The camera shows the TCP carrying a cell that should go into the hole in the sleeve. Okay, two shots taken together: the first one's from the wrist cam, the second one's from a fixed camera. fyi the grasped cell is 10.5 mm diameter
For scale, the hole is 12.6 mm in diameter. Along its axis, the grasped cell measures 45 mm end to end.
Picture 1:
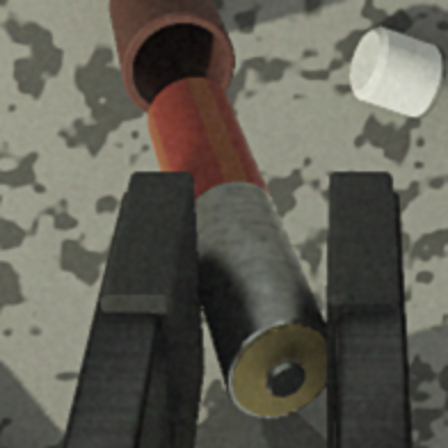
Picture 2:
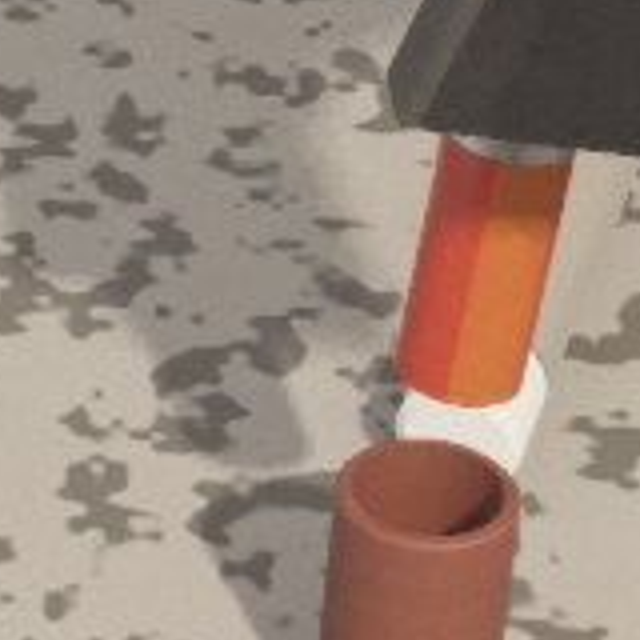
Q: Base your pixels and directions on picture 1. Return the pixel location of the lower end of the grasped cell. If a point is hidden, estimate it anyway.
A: (188, 114)
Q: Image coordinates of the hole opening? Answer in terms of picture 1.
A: (179, 67)
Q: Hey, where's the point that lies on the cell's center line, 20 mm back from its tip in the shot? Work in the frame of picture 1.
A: (224, 212)
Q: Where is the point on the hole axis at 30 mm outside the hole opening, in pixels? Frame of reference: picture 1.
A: (214, 178)
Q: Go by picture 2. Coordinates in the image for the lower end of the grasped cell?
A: (457, 376)
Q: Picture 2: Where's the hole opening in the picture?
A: (428, 489)
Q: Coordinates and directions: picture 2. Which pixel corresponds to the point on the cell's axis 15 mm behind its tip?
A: (493, 213)
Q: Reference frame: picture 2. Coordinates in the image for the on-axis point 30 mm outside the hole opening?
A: (464, 179)
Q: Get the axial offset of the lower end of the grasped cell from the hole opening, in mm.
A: 11
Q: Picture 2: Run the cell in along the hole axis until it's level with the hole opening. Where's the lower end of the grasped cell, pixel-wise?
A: (443, 491)
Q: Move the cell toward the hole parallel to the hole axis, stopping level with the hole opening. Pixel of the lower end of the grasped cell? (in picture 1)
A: (177, 76)
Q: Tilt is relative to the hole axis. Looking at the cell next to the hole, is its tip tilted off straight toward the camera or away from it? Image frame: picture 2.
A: Its tip is tilted off toward the camera.
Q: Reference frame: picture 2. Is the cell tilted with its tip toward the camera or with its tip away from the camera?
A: It's tilted 5° with its tip toward the camera.
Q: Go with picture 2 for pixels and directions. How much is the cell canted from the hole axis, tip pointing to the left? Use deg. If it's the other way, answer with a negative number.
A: 5
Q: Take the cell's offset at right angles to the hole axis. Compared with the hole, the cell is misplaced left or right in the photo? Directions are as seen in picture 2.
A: Right
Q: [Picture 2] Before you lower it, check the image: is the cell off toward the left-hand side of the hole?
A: No
